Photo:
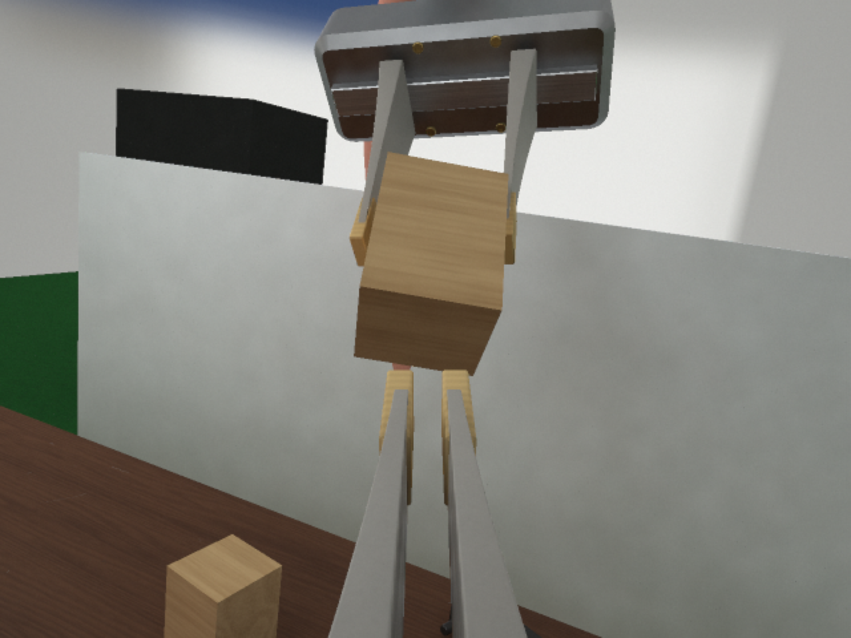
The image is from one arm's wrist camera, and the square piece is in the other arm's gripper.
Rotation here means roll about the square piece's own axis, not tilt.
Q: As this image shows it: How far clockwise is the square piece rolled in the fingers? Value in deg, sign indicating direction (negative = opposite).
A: 17
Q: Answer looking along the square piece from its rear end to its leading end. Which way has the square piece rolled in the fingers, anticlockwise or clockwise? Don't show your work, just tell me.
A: Anticlockwise
